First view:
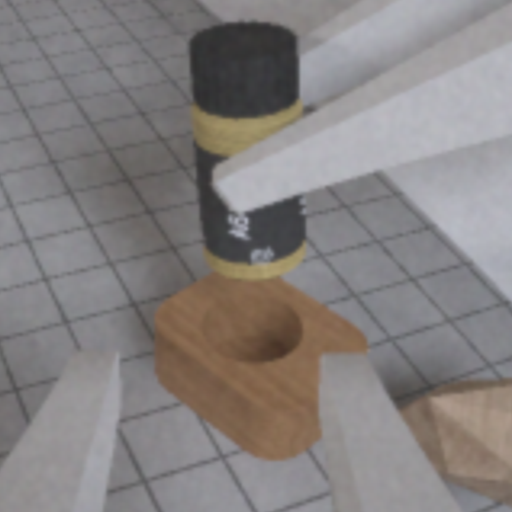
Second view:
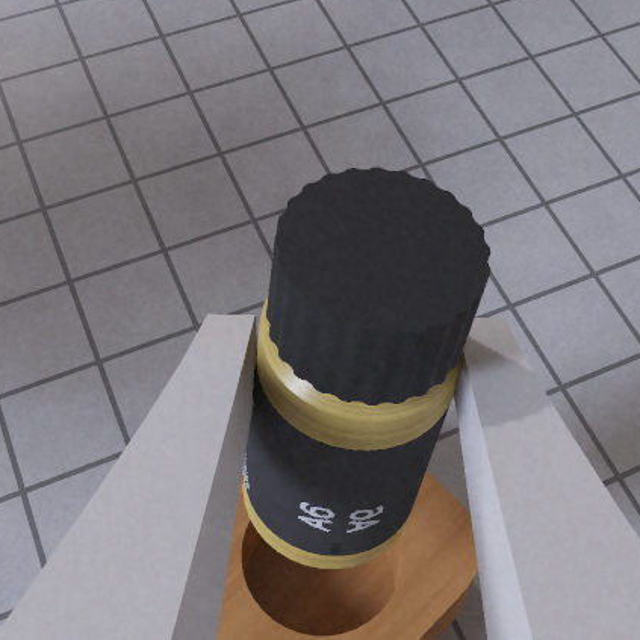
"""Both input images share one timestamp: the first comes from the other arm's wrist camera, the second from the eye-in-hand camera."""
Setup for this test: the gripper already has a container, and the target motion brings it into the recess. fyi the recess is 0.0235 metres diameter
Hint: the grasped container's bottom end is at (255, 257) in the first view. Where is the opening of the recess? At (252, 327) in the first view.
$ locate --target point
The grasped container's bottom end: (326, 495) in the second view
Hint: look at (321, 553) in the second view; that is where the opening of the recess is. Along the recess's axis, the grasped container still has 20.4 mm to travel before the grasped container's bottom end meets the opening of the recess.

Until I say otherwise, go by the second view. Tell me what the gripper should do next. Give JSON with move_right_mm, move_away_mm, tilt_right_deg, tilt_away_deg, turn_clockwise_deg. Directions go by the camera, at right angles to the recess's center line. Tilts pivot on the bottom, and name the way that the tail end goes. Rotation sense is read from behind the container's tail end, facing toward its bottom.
{"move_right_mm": 0.0, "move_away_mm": -0.6, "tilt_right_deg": -4, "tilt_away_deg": -6, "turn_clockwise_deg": 0}

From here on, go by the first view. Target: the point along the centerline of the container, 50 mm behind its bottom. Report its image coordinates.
(243, 41)

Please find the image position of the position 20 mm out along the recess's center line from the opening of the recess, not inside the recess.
(257, 259)

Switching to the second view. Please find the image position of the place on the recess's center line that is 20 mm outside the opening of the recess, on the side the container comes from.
(326, 500)

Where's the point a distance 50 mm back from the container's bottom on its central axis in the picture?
(383, 247)

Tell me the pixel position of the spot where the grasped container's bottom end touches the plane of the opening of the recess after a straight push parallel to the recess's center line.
(322, 549)

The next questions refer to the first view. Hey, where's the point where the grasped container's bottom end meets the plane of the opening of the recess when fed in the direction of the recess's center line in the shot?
(249, 327)

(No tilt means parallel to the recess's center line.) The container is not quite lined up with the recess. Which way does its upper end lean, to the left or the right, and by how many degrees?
To the left, 6°

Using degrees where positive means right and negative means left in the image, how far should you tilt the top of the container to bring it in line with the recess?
6°
